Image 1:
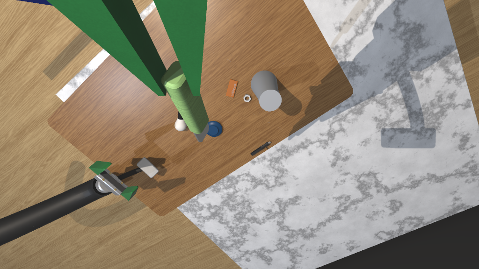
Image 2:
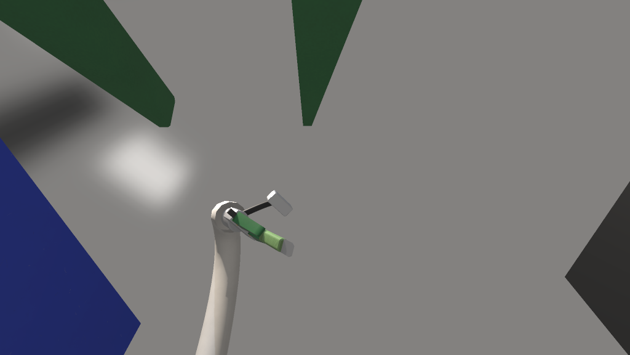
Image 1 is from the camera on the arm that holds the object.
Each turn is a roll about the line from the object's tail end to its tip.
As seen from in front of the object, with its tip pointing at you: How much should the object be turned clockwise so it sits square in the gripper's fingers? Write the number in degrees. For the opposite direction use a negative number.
27
